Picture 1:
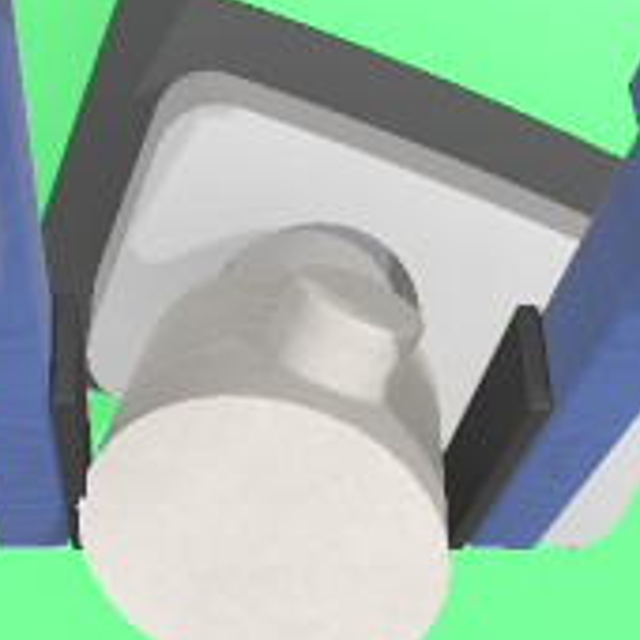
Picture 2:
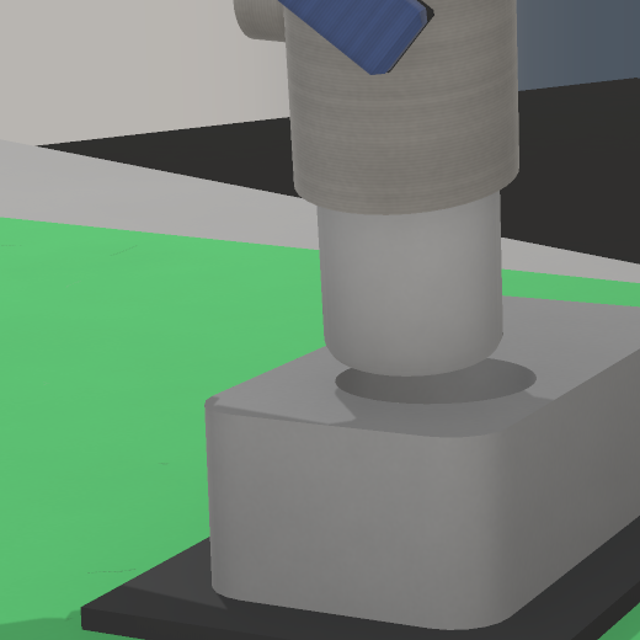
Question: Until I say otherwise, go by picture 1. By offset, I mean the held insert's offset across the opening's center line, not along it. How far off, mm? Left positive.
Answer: 1 mm
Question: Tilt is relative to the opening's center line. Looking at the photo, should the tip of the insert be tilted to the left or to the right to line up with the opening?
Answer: To the left.
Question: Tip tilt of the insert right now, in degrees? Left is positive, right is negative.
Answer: -9°
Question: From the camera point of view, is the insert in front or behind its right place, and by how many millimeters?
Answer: In front, 3 mm
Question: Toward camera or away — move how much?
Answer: 3 mm away from the camera.
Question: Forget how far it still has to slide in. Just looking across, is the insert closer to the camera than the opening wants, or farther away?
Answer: closer
